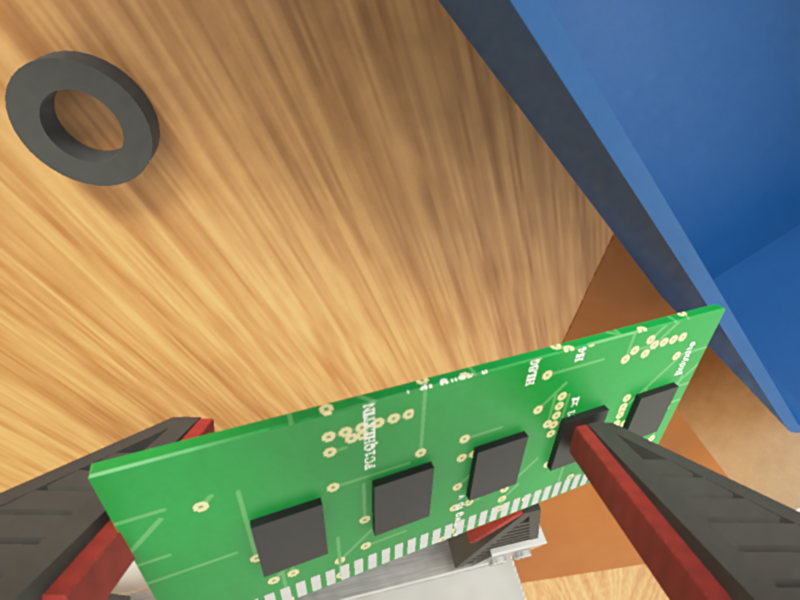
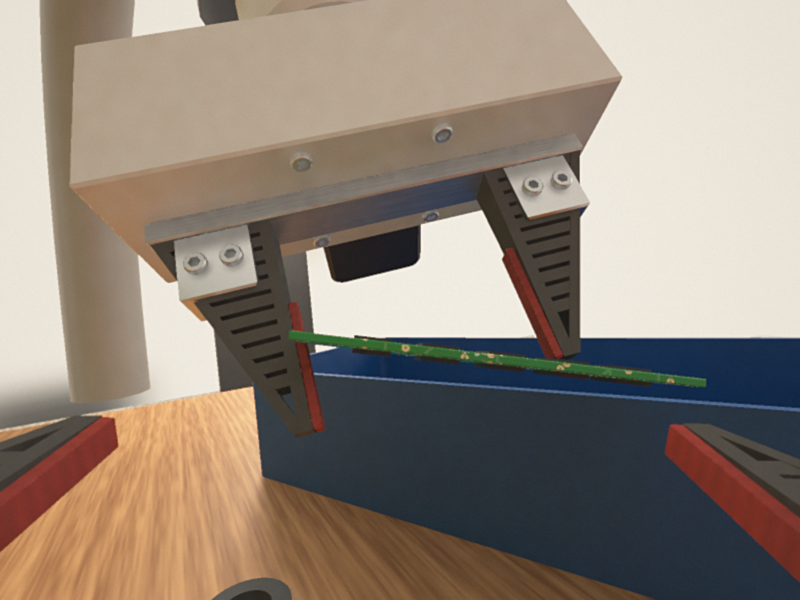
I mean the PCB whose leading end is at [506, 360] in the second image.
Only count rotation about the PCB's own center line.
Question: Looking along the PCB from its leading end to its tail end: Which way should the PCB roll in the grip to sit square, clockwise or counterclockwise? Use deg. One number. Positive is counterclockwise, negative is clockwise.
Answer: 22
